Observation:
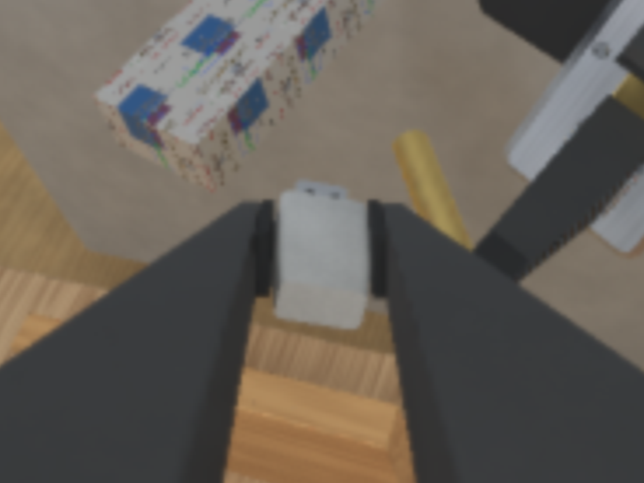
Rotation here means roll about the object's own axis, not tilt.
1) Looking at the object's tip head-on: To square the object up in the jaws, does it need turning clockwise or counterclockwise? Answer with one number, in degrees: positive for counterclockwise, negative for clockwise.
-10.7
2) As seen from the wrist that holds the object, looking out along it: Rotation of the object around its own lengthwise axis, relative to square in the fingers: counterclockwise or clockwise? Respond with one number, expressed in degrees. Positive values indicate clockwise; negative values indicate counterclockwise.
10.7
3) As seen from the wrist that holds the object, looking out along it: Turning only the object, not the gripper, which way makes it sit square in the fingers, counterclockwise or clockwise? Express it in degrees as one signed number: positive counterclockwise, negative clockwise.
10.7
